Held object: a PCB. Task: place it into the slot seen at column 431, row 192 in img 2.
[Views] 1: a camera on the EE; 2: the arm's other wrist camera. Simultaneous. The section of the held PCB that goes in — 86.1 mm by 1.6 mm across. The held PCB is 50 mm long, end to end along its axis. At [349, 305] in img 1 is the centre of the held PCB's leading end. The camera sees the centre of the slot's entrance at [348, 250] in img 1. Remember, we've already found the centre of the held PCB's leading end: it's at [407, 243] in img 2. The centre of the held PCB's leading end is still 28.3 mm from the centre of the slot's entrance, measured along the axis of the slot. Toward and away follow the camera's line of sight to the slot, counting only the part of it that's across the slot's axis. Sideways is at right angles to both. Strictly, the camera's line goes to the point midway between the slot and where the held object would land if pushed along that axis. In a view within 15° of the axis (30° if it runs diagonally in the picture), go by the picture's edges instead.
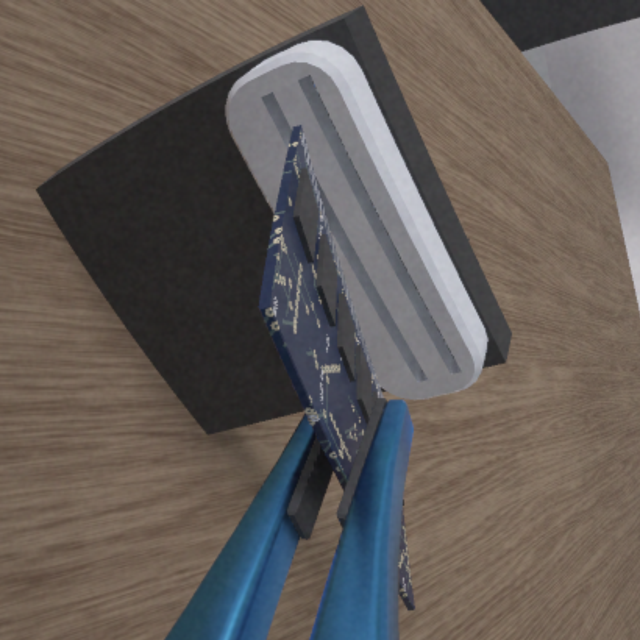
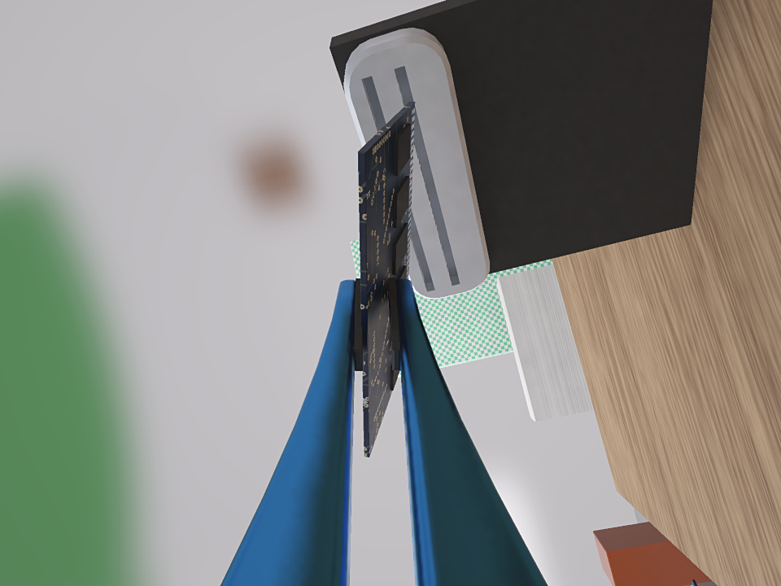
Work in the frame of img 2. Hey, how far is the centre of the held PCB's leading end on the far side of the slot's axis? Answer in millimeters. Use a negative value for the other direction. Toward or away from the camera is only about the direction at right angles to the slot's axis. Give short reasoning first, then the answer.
Img 2: leading end at [407, 243], slot at [431, 192]
Img 1: leading end at [349, 305], slot at [348, 250]
Let g be the gap along the axis, d the offset away from img 2's camera, and s the offset to the right in img 2
s ≈ -10.7 mm
In img 2 it looks 14.0 mm out along the axis: 0.47 g + 0.88 d + 0.05 s = 14.0
In img 1 it looks 9.8 mm out along the axis: 0.6 g - 0.53 d + 0.6 s = 9.8
Solving: g = 28.3 mm, d = 1.4 mm
So: 1.4

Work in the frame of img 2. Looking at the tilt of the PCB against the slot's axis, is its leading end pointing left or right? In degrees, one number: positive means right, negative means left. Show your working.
Leading end at [407, 243]
30 mm back along its center line: [384, 291]
If it were straight, that would be at [414, 304]
The difference has a component of 27.0 px left
At about 3.7 px/mm, that's 27.0 / 3.7 = 7.3 mm
Its back end leans asin(7.3 / 30) = 14° that way, so its leading end points right
So: 14

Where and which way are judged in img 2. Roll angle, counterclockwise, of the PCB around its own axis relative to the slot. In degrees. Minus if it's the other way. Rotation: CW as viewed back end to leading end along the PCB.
-16

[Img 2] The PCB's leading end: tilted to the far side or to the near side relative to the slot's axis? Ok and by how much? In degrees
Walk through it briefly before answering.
Leading end at [407, 243]
30 mm back along its center line: [384, 291]
If it were straight, that would be at [414, 304]
The difference has a component of 14.5 px to the near side
At about 2.88 px/mm, that's 14.5 / 2.88 = 5.0 mm
Its back end leans asin(5.0 / 30) = 10° that way, so its leading end points to the far side
So: far side, 10°
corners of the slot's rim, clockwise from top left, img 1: [261, 98], [273, 93], [427, 378], [417, 381]
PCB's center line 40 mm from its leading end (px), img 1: [351, 455]
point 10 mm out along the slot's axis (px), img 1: [335, 272]
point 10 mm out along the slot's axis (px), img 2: [434, 205]
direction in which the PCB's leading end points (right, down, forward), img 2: [0.23, -0.51, 0.83]
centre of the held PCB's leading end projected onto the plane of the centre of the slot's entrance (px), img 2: [402, 200]
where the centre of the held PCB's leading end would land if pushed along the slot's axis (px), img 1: [385, 238]

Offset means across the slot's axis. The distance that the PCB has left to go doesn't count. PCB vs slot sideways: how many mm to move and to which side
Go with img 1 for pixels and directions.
6.4 mm, left

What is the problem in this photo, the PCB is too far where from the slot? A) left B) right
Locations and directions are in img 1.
B

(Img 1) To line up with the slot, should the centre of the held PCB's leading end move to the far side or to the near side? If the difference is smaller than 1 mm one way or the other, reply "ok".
far side

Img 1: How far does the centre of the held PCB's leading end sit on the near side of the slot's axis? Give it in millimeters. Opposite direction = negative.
8.7
